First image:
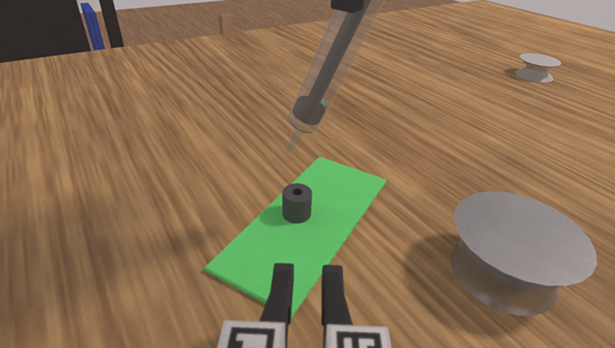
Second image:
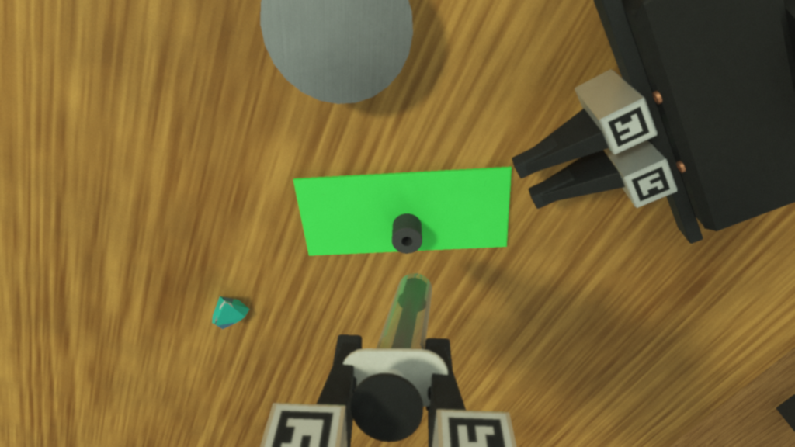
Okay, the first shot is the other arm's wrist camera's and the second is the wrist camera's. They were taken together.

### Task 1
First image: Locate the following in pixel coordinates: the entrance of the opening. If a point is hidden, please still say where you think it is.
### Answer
x=297, y=191
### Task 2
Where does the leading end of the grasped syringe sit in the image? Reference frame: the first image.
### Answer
x=290, y=149
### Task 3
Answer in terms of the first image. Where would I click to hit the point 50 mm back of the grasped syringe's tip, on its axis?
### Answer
x=330, y=65
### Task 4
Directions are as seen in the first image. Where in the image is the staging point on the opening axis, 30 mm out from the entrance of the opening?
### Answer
x=298, y=146
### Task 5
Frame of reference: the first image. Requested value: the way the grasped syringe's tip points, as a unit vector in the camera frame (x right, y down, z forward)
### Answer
[-0.38, 0.68, 0.62]
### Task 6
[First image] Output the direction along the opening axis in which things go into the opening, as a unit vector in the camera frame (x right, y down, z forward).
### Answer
[-0.04, 0.82, 0.58]
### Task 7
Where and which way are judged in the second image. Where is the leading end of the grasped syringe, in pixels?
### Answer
x=417, y=277
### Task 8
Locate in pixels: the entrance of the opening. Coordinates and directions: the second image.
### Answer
x=406, y=241
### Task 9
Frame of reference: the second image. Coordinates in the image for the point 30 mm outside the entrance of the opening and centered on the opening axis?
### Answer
x=406, y=275
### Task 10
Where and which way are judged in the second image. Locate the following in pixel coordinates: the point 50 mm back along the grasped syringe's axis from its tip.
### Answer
x=408, y=316
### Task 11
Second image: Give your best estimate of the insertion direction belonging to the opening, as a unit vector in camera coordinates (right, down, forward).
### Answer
[0.02, -0.52, 0.85]
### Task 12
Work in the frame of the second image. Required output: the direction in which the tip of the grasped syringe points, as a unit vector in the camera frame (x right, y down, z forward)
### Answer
[0.12, -0.19, 0.98]
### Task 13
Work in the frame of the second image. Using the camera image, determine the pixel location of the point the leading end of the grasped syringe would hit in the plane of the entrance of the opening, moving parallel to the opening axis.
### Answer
x=417, y=243
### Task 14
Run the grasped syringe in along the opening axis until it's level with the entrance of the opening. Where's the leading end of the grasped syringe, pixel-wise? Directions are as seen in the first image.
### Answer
x=289, y=196
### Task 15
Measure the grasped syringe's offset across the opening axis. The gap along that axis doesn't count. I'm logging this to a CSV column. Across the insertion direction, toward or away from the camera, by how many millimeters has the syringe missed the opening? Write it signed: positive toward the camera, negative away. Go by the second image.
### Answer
-1
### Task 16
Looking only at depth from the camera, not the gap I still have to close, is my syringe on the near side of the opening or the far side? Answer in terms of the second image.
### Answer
It's on the far side.
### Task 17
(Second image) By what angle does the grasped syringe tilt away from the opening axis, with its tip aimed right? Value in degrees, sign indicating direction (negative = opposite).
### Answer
5
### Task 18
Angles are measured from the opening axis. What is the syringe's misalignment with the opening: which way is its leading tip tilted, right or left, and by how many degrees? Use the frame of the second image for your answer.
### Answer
Right, 5 degrees
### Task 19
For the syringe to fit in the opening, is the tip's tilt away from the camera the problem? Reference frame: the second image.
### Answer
Yes
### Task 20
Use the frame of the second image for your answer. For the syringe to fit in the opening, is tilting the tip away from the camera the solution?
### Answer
No
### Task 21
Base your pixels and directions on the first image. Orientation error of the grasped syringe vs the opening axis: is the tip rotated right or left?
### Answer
Left
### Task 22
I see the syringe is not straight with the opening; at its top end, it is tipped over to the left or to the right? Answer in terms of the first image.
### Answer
It is tipped to the right.
